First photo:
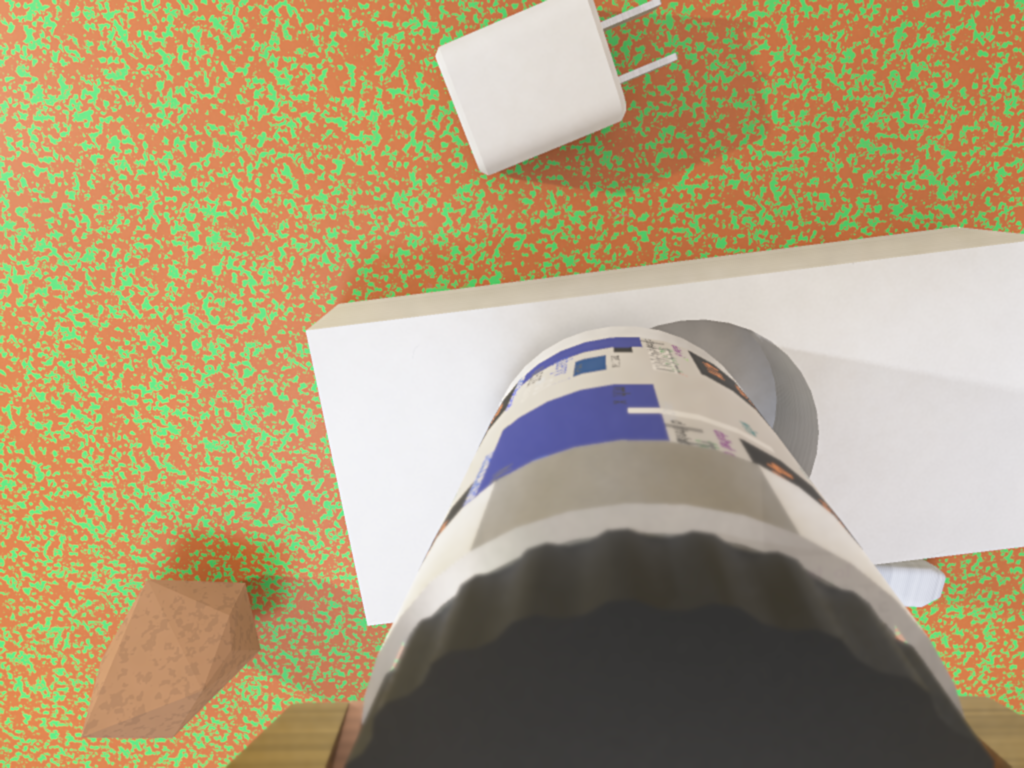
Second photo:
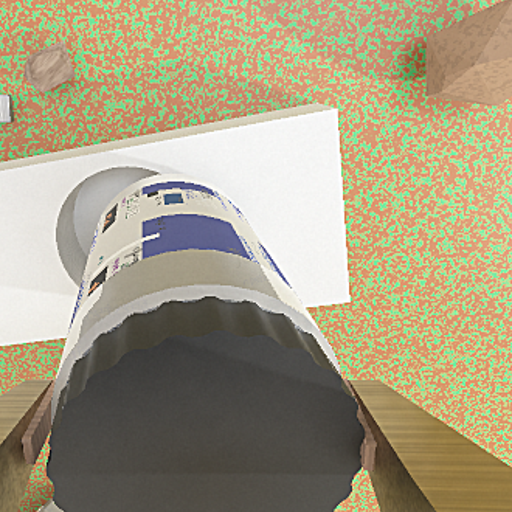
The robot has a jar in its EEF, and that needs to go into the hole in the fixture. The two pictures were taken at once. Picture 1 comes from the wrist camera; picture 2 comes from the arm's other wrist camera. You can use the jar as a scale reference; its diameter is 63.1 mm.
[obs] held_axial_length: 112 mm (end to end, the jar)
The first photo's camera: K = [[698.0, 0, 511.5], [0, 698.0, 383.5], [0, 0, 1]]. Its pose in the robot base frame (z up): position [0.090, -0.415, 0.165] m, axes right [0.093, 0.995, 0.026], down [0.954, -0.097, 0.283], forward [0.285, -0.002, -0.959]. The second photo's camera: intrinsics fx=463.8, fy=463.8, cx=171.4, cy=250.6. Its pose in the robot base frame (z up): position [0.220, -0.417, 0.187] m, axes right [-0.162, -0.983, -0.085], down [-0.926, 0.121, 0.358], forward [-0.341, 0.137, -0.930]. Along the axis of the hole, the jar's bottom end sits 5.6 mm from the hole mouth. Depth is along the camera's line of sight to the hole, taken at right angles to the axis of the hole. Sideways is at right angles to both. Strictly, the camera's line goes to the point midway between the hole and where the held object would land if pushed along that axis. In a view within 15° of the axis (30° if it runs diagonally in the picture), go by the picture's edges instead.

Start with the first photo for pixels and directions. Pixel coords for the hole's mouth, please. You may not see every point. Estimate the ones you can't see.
(688, 448)
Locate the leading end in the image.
(621, 454)
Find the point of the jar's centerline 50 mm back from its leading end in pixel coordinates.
(630, 556)
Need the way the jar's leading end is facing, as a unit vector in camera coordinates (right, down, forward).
[0.12, -0.25, 0.96]
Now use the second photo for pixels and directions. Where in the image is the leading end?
(171, 248)
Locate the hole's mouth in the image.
(131, 243)
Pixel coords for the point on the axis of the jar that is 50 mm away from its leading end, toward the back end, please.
(181, 307)
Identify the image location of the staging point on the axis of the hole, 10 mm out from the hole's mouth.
(126, 251)
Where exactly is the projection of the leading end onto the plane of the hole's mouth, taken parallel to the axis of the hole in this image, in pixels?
(172, 243)
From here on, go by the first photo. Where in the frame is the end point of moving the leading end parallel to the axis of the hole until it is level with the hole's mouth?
(617, 445)
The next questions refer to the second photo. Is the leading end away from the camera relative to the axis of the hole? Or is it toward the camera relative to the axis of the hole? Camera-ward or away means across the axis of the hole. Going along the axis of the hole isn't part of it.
toward
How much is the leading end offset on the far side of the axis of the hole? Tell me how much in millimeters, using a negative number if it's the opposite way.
-6.3
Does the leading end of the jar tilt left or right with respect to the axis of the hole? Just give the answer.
left
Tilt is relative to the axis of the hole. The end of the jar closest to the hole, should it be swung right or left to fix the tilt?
It should be swung right.
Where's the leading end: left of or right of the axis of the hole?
right
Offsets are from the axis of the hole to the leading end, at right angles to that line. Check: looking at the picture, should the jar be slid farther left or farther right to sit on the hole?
Farther left
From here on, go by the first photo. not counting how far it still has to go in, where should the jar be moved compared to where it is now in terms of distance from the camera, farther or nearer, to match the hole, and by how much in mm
farther, 10.0 mm
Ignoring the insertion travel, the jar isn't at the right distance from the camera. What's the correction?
Move it farther from the camera.
